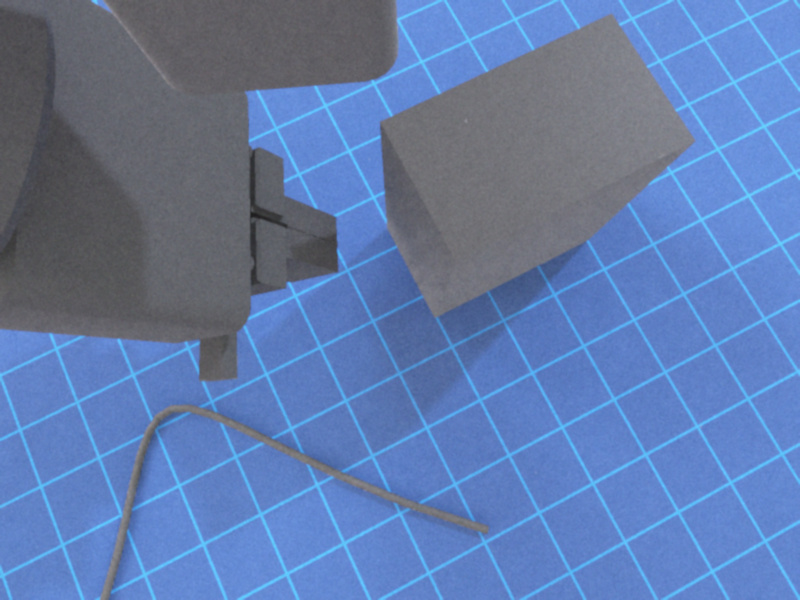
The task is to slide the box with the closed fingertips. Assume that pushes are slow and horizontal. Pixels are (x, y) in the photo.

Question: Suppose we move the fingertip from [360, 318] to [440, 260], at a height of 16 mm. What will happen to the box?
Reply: It slides along with almost no turn.
